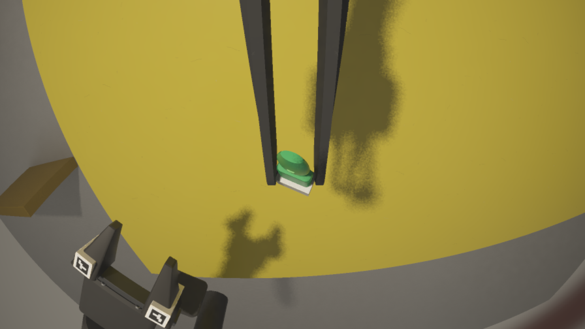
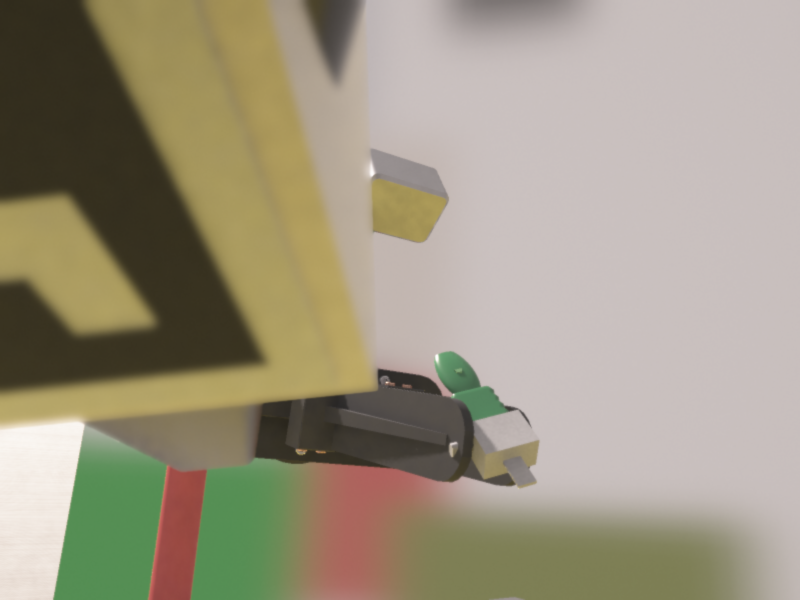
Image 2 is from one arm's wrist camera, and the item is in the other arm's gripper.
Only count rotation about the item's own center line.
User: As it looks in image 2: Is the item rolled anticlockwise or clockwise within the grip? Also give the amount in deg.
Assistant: anticlockwise, 24 degrees

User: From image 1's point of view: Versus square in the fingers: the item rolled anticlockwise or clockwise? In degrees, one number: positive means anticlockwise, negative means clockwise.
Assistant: -24

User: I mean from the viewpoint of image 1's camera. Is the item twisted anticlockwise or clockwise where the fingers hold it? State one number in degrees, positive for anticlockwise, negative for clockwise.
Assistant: -24

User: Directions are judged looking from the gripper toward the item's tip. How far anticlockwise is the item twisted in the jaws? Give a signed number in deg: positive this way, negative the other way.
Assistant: -24
